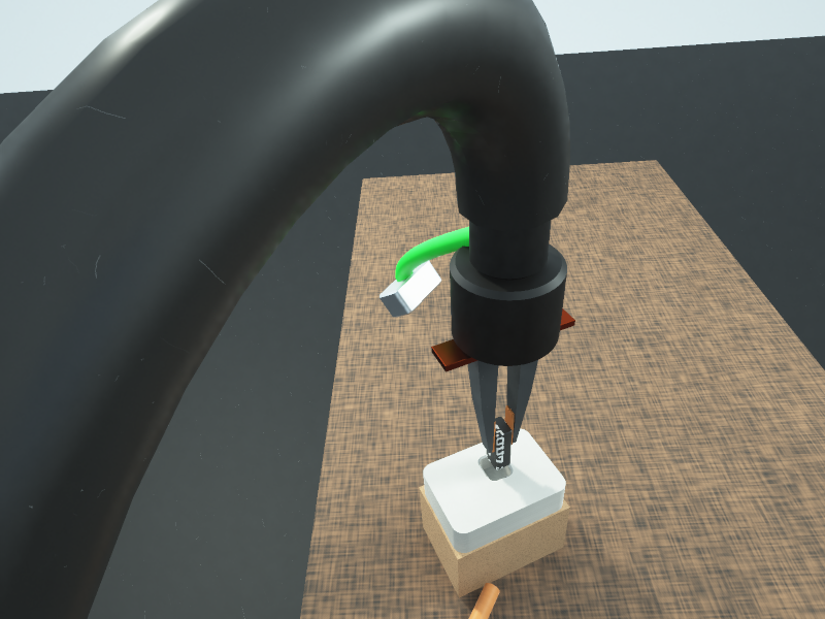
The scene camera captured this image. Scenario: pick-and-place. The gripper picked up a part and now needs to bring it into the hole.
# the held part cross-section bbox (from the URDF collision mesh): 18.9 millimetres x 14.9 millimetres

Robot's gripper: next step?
It's lined up and straight, so push it straight in.

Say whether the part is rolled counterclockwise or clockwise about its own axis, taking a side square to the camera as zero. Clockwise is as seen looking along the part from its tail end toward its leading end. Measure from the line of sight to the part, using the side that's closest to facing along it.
Counterclockwise
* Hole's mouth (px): (495, 466)
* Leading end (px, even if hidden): (498, 459)
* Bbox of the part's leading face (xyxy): [486, 449, 510, 470]
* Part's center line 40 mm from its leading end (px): (499, 429)
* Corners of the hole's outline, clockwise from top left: (477, 459), (498, 451), (513, 472), (491, 481)
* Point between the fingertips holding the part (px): (499, 444)
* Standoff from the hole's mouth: 7.3 mm
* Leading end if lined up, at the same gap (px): (495, 460)
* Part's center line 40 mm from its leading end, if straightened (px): (499, 428)
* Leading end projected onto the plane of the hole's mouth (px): (497, 464)
